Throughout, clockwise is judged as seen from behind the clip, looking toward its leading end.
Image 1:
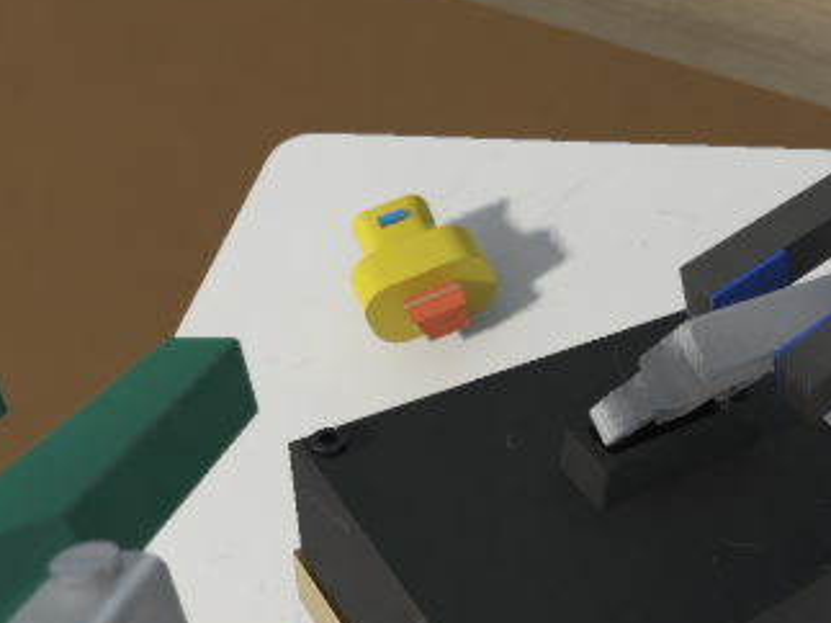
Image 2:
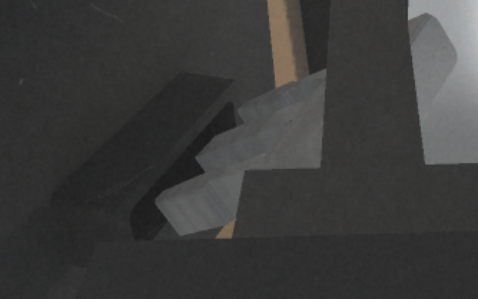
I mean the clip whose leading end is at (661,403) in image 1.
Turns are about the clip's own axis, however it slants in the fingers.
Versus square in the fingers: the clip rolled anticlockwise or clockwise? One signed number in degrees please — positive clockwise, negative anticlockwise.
-1.7
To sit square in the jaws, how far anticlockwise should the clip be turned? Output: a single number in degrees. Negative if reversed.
-1.7
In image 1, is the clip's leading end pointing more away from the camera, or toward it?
Away
